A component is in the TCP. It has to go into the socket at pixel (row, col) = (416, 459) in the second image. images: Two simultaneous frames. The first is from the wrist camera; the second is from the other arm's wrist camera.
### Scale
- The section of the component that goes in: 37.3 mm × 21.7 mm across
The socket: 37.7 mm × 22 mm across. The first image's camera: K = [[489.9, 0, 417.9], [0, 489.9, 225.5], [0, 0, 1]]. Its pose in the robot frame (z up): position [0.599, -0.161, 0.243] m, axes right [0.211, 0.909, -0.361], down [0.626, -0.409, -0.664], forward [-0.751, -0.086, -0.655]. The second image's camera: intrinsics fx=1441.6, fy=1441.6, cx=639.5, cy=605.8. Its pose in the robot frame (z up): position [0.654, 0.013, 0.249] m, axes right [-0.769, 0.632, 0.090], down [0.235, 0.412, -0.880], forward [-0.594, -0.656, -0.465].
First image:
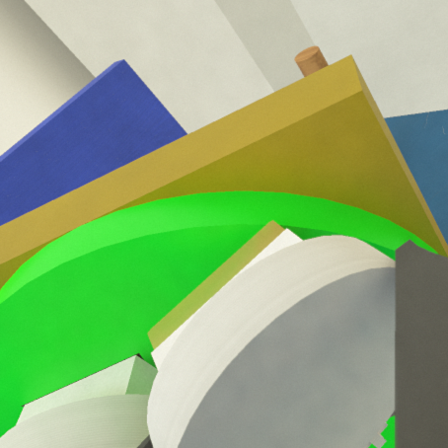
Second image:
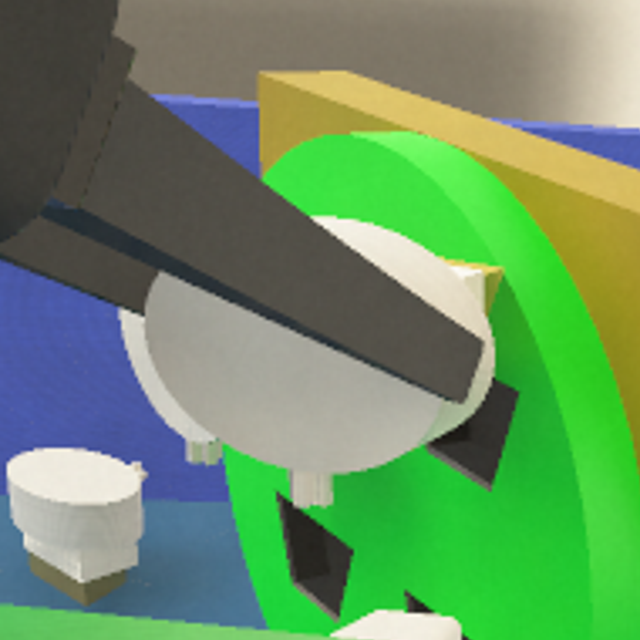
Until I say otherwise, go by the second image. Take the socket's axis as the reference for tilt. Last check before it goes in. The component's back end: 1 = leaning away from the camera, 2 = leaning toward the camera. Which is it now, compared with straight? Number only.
2
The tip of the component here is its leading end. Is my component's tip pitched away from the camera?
Yes.
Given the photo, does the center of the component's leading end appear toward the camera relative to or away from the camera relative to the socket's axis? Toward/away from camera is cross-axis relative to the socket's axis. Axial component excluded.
toward
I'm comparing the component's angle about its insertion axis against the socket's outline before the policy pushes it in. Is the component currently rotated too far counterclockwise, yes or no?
Yes.
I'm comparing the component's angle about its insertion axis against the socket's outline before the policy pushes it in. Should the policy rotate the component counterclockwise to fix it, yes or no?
No.
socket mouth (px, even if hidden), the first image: x=293, y=316
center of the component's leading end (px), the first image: x=240, y=298
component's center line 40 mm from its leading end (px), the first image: x=310, y=384
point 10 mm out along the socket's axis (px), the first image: x=294, y=344
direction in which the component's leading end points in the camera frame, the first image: [-0.60, -0.30, 0.74]
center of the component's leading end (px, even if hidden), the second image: x=418, y=310
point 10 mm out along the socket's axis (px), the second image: x=416, y=424
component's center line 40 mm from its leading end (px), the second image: x=301, y=350
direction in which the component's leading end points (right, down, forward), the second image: [0.36, -0.35, 0.87]
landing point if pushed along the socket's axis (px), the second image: x=458, y=304
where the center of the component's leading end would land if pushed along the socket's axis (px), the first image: x=242, y=272
